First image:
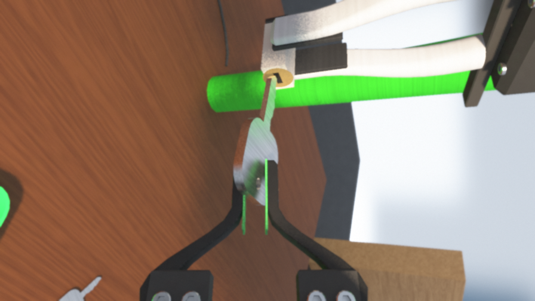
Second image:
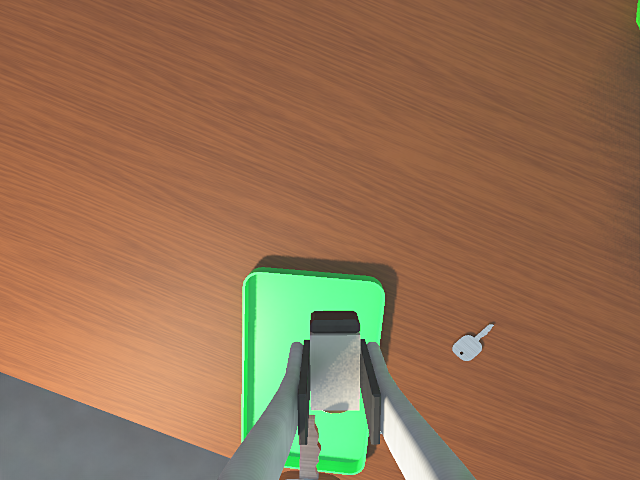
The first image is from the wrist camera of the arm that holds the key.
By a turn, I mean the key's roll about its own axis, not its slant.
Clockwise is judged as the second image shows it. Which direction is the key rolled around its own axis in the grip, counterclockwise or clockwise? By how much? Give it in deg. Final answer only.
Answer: 22° clockwise

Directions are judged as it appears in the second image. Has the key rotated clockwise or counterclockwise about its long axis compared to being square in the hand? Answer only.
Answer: Clockwise

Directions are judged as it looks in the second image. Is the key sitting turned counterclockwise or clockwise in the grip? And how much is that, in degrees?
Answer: 22° clockwise

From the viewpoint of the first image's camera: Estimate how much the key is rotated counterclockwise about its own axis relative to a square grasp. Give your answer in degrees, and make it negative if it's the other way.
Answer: 22
